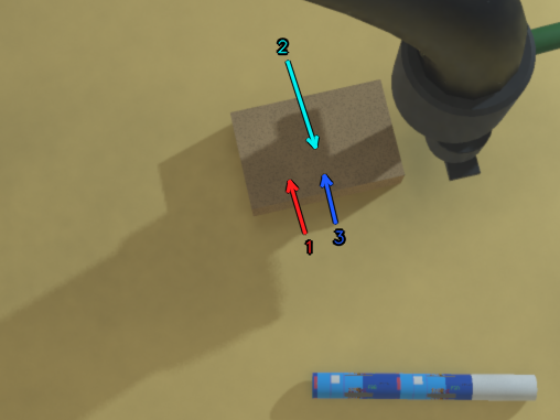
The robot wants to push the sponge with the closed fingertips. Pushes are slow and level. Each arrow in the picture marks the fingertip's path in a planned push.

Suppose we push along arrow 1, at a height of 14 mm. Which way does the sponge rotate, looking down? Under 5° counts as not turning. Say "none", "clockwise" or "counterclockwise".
clockwise
